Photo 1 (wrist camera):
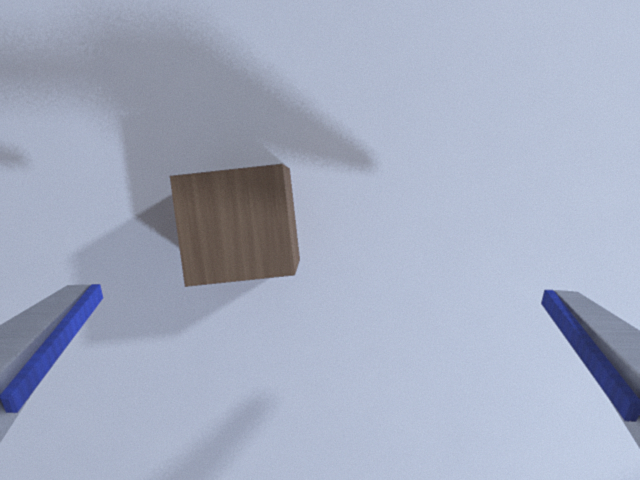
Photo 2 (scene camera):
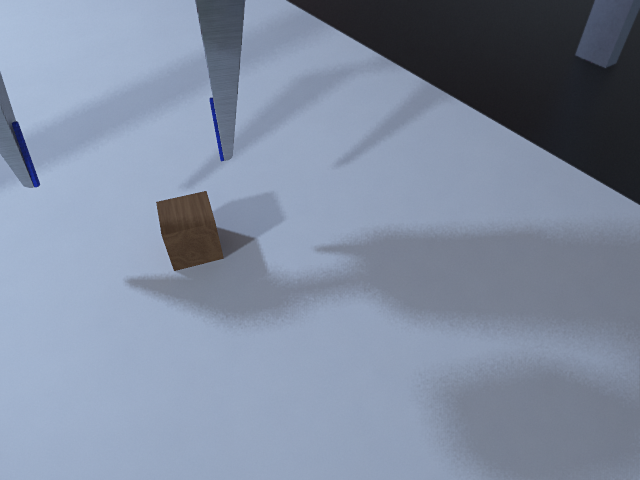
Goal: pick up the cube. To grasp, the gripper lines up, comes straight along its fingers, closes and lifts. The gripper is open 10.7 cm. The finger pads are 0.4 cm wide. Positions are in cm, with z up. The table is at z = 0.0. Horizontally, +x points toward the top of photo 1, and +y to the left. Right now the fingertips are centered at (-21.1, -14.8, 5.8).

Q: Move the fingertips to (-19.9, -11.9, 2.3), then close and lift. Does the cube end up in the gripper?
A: Yes
